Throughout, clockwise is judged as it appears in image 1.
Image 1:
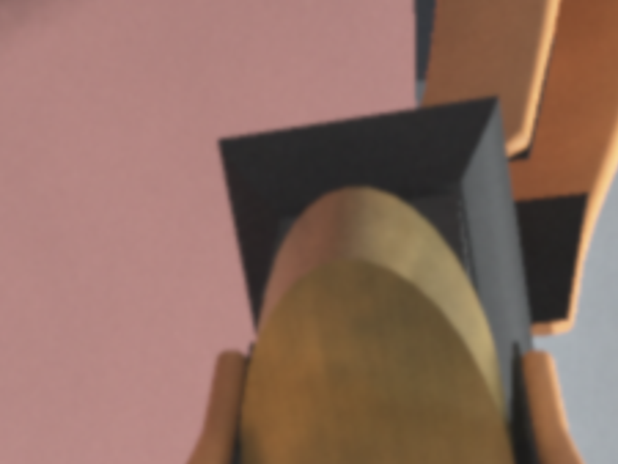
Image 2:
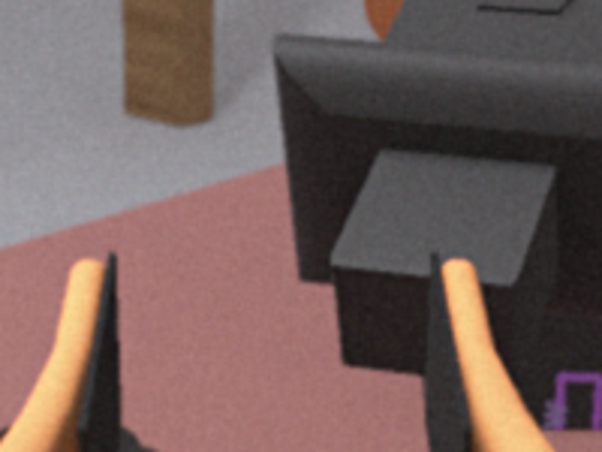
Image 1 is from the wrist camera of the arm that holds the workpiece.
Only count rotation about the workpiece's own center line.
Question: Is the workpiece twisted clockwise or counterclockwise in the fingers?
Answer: Counterclockwise
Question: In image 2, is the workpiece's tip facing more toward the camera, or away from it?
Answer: Toward
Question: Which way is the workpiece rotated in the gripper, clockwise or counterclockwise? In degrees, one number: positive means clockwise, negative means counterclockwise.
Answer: -9
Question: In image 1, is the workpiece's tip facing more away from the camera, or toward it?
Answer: Away
